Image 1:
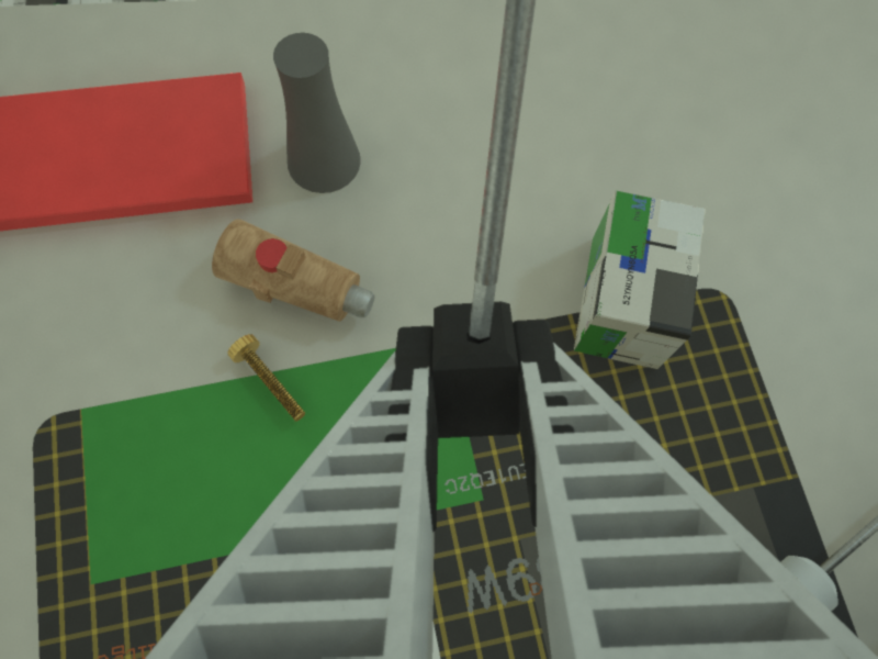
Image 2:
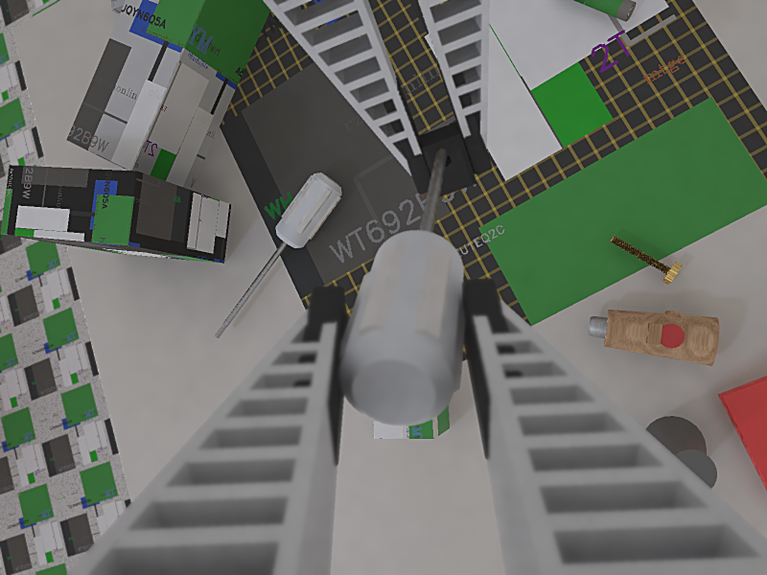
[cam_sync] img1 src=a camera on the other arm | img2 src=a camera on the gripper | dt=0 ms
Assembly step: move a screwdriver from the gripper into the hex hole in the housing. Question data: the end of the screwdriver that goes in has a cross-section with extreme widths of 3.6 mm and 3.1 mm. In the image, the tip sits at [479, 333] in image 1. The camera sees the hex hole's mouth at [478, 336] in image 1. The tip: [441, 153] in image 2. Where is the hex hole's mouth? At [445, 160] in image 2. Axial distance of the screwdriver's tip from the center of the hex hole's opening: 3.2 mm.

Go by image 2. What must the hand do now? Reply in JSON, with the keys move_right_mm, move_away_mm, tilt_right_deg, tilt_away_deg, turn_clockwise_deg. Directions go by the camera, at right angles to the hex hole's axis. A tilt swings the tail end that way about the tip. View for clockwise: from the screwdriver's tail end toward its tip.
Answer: {"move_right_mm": 0.5, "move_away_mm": 3.9, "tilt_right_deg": 8, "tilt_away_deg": 0, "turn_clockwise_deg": 0}
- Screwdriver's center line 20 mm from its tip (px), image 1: [493, 219]
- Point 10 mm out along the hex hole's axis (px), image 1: [475, 283]
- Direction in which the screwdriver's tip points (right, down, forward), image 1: [-0.07, 0.82, 0.57]
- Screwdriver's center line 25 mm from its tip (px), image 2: [436, 182]
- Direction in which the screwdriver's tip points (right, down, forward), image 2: [0.14, -0.51, 0.85]
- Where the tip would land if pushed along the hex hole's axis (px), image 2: [441, 150]
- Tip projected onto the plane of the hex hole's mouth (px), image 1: [479, 350]
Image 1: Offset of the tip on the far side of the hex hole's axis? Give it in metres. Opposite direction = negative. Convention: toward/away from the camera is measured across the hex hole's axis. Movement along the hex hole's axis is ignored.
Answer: -0.0039
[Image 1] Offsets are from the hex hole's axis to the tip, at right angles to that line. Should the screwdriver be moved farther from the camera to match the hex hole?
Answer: Yes
